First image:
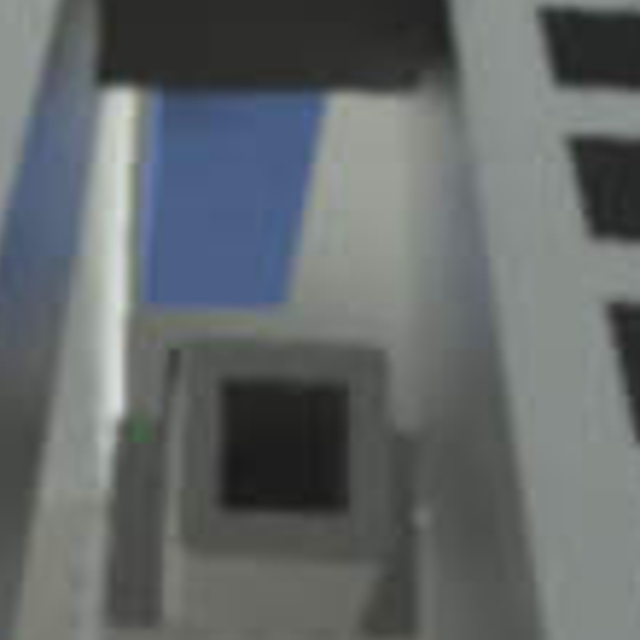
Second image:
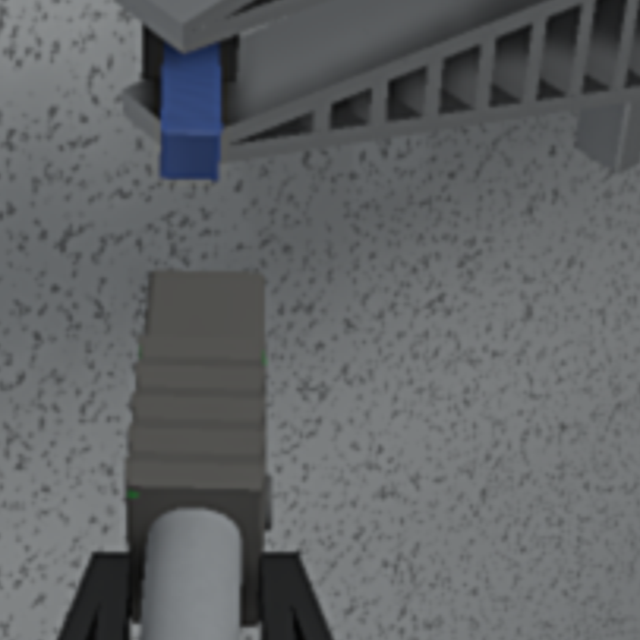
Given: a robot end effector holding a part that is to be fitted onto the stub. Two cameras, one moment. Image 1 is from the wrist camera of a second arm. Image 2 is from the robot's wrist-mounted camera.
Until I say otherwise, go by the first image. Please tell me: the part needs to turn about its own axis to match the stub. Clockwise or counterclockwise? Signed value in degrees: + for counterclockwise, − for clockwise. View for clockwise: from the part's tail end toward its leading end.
-2
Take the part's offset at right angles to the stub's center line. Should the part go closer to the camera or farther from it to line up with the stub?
Farther
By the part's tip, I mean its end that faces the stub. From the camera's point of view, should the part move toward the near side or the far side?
Toward the far side.
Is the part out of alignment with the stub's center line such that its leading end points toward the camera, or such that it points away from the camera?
toward
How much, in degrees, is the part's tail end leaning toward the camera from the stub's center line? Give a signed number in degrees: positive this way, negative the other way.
-2
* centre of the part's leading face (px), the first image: [284, 445]
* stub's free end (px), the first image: [213, 242]
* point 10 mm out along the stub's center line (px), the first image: [200, 333]
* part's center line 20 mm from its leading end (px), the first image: [255, 562]
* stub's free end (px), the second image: [190, 157]
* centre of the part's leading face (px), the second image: [206, 313]
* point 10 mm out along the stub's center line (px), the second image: [189, 214]
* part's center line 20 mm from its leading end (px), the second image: [198, 471]
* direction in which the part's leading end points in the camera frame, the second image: [0.04, -0.54, 0.84]
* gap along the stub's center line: 19.2 mm
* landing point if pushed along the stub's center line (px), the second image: [205, 194]
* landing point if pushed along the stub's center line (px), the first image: [320, 283]
